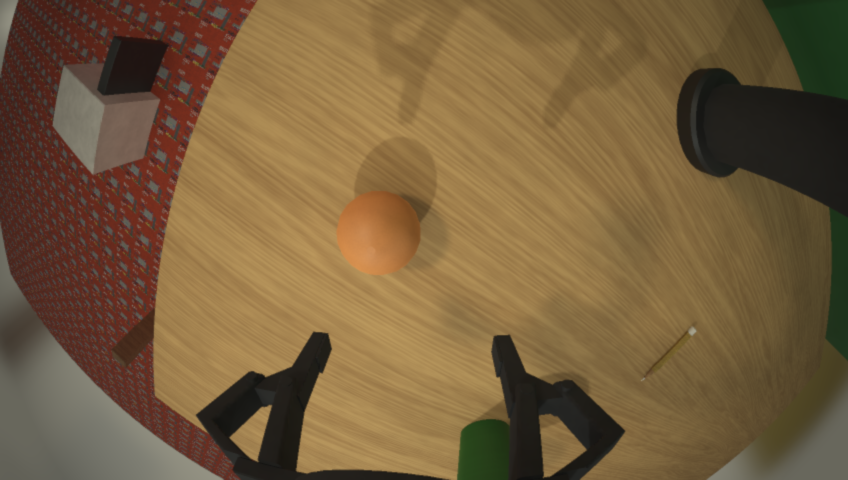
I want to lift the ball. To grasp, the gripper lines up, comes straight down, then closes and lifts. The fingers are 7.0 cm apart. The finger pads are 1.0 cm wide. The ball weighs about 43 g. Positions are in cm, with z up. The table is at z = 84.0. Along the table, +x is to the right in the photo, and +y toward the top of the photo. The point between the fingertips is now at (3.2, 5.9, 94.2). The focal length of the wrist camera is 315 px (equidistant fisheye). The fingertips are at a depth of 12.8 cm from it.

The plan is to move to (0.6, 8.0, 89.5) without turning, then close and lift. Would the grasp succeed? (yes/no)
no

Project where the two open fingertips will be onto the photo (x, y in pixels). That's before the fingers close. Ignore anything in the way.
(305, 251) and (433, 251)

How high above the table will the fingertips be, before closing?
5.5 cm

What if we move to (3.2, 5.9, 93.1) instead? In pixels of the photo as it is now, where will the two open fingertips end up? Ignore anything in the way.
(336, 326) and (488, 328)

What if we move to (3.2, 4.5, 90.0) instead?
(353, 311) and (478, 312)
